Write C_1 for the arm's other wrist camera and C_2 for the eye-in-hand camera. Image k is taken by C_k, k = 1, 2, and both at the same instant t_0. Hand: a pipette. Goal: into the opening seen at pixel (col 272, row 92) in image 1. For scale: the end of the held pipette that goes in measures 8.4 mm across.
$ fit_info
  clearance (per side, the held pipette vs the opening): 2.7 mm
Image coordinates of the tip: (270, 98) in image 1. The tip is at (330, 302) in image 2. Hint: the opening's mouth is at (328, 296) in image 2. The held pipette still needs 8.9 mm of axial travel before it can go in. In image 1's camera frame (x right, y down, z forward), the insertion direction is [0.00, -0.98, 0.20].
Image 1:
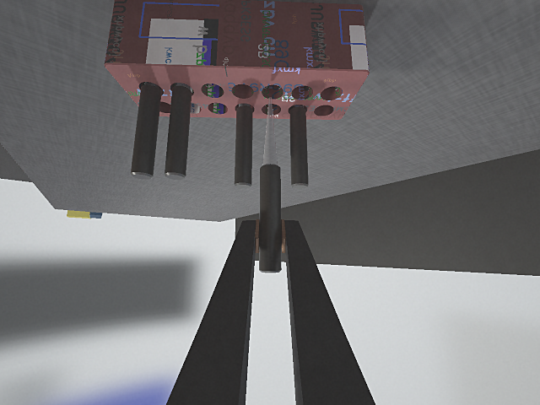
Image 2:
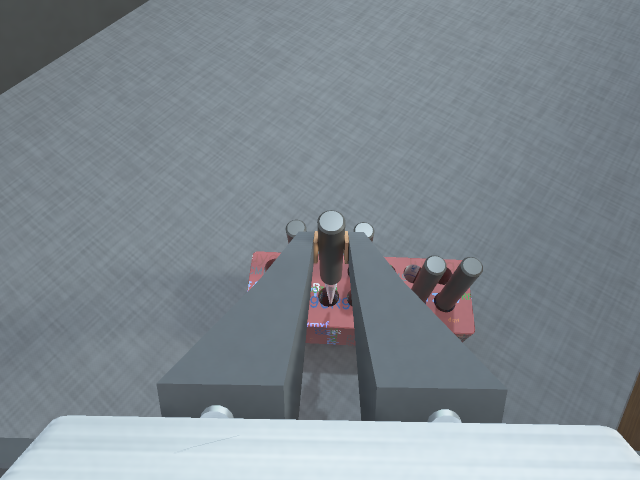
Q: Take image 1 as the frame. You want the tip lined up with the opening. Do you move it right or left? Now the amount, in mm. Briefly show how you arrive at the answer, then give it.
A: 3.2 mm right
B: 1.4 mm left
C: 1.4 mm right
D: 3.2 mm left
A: Tip at (270, 98), opening at (272, 92)
Gap along the axis ≈ 8.9 mm
Pushed straight in, it lands at (270, 84)
Its miss has a component of 2.3 px left
Scale that way ≈ 1.63 px/mm
Offset = 2.3 / 1.63 = 1.4 mm
So: C
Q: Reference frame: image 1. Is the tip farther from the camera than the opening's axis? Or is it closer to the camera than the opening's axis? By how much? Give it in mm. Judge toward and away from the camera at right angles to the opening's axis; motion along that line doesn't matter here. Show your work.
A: Image 1: tip at (270, 98), opening at (272, 92)
Image 2: tip at (330, 302), opening at (328, 296)
Let g be the gap along the axis, d the offset away from image 1's camera, and s the offset to the right in image 1
s ≈ -1.4 mm
In image 1 it looks 3.0 mm out along the axis: 0.8 g + 0.59 d = 3.0
In image 2 it looks -3.6 mm out along the axis: 0.34 g + 0.94 d + 0.01 s = -3.6
Solving: g = 9.0 mm, d = -7.1 mm
So: 7.1 mm closer
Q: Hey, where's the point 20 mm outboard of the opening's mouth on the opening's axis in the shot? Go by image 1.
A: (272, 121)
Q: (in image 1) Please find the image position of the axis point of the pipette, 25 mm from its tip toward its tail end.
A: (270, 137)
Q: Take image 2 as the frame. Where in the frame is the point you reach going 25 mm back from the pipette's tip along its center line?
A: (330, 287)
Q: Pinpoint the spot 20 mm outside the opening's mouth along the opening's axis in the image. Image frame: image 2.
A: (328, 285)
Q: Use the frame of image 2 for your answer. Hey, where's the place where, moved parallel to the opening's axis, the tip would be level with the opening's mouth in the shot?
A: (330, 307)
